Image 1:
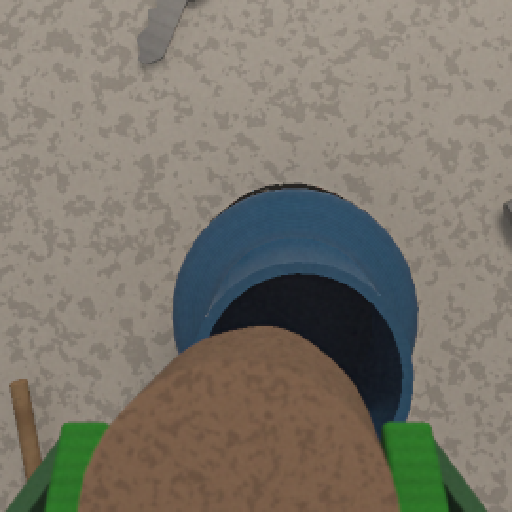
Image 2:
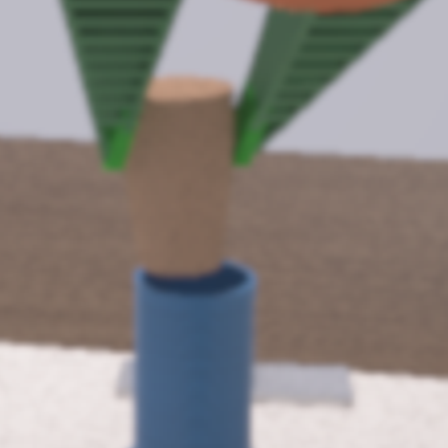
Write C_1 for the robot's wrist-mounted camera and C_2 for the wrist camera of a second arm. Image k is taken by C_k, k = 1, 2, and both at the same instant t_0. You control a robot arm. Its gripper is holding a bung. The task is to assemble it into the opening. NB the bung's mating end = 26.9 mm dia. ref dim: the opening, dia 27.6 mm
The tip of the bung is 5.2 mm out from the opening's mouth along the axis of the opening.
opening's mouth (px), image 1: (301, 375)
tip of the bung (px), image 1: (263, 405)
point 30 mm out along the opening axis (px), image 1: (308, 435)
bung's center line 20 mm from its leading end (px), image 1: (254, 449)
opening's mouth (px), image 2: (195, 276)
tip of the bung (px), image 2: (180, 261)
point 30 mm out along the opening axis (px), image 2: (197, 160)
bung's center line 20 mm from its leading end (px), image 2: (178, 183)
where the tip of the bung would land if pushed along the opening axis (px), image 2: (179, 281)
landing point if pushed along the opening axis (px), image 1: (264, 396)

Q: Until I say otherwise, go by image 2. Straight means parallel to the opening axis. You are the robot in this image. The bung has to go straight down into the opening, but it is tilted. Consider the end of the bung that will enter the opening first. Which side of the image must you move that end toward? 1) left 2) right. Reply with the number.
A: 1

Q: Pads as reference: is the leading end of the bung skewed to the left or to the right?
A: right

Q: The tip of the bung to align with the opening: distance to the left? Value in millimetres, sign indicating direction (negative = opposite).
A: -3.9

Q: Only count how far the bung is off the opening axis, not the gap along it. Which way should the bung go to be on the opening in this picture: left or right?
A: right

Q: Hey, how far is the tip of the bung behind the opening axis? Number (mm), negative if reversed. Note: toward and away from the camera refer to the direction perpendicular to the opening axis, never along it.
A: -4.4

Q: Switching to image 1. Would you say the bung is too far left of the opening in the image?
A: Yes

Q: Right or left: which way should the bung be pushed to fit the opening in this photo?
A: It should be pushed to the right.
